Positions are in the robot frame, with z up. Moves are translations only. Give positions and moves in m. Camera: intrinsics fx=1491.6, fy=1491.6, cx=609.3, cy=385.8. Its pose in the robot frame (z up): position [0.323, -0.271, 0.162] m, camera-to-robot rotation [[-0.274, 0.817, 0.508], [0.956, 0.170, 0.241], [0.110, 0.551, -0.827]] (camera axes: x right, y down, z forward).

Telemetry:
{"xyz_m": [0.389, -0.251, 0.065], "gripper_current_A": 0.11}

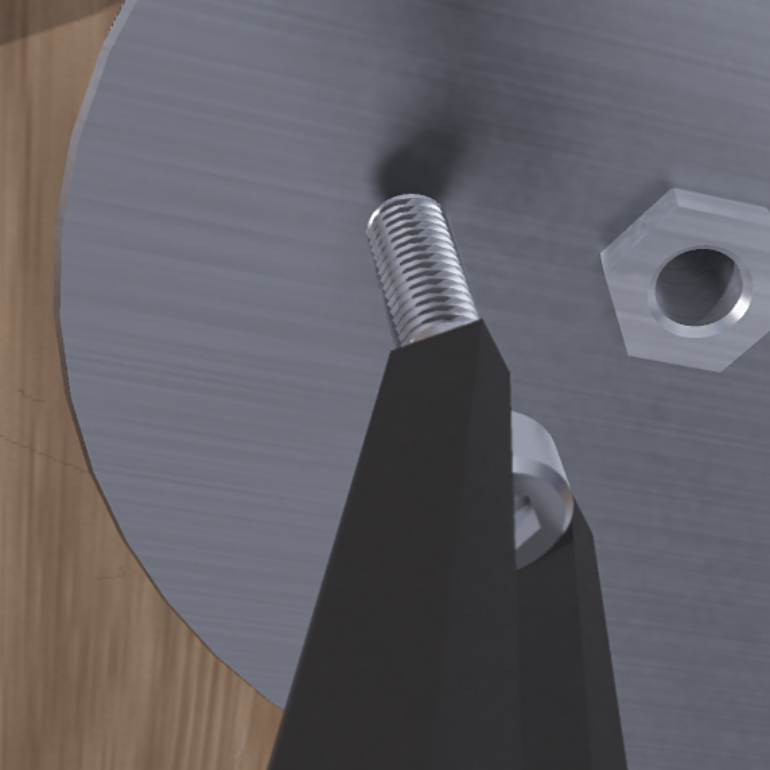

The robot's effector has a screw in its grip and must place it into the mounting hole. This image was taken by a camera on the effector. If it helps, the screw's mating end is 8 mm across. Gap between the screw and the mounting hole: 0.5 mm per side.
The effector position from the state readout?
[0.389, -0.251, 0.065]

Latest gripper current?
0.11 A
